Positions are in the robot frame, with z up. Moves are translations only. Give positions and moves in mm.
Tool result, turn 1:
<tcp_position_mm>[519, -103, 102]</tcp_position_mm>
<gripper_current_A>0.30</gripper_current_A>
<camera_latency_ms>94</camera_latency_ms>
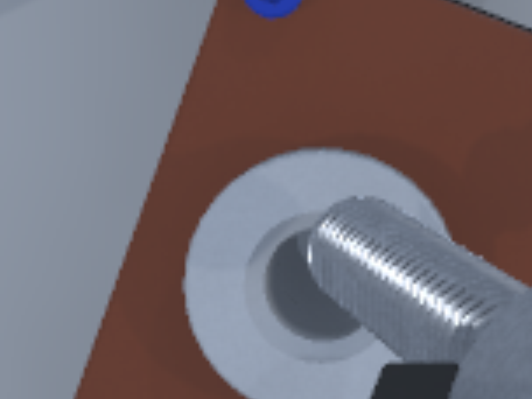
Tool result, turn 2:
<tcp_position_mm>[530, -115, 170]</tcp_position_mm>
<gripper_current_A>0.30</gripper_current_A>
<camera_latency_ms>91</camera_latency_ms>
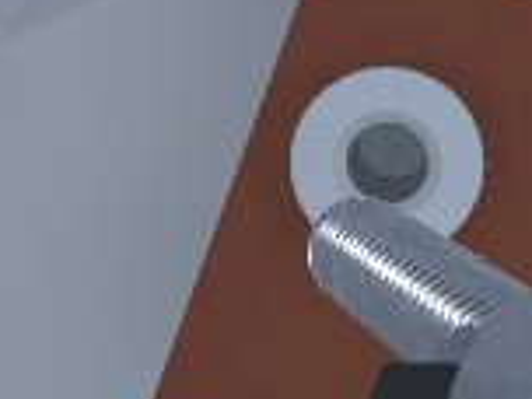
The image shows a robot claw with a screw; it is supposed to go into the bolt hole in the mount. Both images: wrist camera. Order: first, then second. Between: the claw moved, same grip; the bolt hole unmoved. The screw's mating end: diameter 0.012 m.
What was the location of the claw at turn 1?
[519, -103, 102]
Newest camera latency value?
91 ms
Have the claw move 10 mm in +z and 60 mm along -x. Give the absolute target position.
[470, -115, 180]
